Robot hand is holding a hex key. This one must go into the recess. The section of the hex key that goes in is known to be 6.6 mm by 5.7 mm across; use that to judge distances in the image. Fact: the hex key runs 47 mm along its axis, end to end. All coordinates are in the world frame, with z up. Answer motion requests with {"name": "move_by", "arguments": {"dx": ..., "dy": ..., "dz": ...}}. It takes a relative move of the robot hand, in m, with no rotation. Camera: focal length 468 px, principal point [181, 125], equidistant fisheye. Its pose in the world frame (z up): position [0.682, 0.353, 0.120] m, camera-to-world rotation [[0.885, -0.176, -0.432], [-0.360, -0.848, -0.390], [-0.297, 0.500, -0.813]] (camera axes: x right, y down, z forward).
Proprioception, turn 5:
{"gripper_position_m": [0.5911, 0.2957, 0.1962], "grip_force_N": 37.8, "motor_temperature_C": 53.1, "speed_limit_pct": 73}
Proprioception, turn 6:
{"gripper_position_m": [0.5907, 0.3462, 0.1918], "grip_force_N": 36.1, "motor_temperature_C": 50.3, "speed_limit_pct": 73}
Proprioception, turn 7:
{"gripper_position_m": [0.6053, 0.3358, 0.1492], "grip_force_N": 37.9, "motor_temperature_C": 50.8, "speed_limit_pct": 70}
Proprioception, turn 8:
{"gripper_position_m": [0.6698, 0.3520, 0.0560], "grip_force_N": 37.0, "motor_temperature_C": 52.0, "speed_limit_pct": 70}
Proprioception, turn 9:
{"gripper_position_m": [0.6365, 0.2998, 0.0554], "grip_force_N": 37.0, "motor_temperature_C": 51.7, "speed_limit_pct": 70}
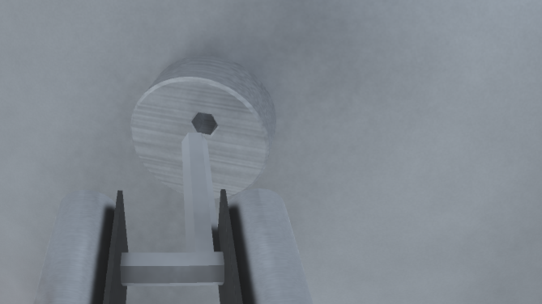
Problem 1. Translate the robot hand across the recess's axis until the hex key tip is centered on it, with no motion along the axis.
{"name": "move_by", "arguments": {"dx": 0.0010, "dy": 0.0006, "dz": 0.0000}}
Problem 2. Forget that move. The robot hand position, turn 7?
[0.6053, 0.3358, 0.1492]
